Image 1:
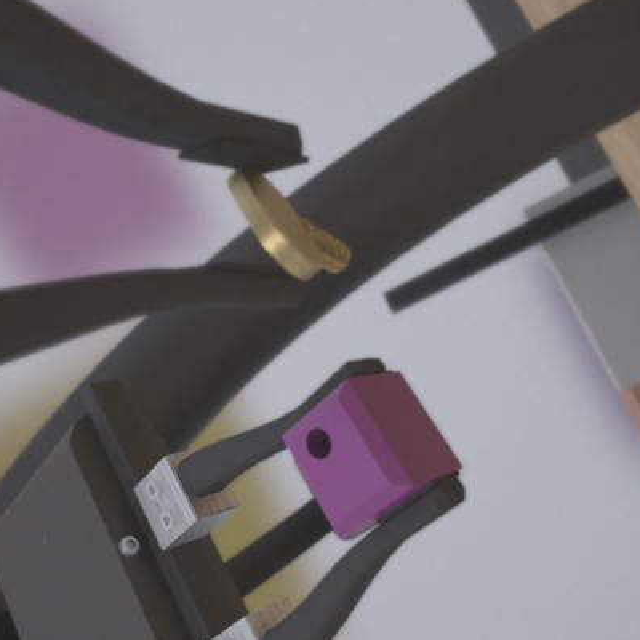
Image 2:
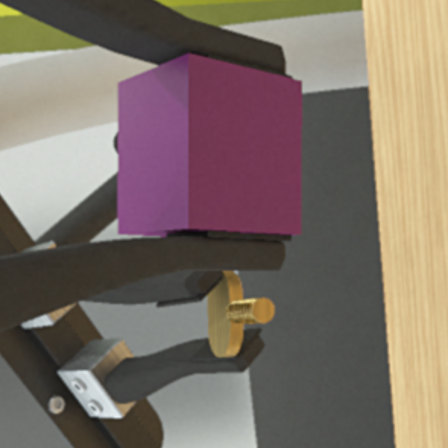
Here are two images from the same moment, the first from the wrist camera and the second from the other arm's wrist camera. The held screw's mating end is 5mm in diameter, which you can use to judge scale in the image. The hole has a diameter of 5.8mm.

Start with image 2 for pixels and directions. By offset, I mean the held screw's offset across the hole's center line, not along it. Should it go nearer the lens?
Yes

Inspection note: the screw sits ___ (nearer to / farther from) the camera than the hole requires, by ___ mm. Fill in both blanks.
Farther from, 28.3 mm

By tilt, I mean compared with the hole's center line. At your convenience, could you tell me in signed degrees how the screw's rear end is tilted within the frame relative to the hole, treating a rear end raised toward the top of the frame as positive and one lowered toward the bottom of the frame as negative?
-5°

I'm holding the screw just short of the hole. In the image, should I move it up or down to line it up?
up

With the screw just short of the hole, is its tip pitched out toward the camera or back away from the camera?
Out toward the camera
